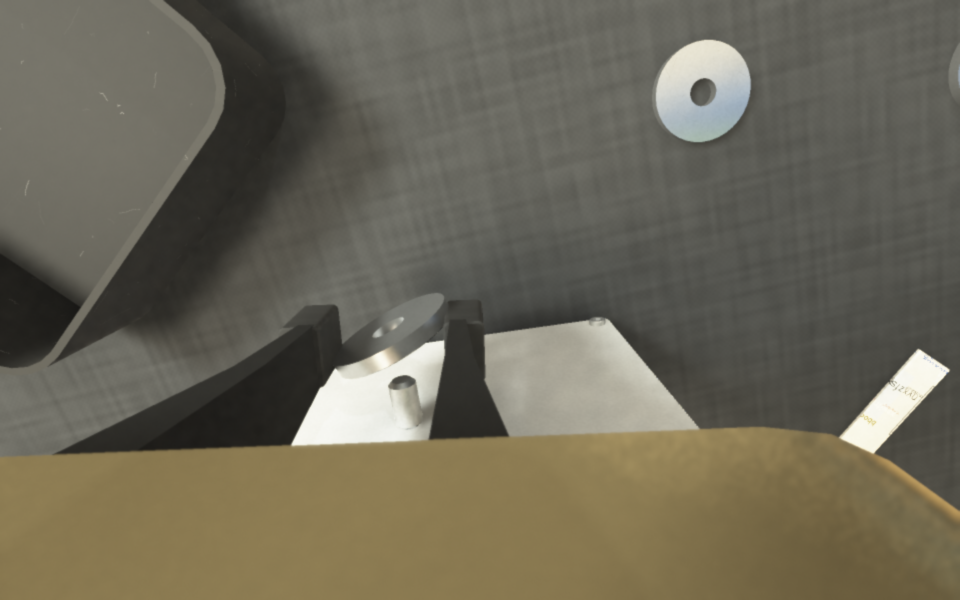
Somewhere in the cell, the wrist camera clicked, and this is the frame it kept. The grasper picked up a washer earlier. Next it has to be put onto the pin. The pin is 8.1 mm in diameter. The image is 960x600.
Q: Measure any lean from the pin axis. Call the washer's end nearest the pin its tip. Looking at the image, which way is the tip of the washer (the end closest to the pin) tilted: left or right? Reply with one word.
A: right

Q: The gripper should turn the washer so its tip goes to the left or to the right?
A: So the tip goes to the left.

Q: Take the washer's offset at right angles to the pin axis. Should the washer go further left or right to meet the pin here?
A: left

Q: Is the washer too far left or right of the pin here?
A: right

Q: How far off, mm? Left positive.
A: -1 mm
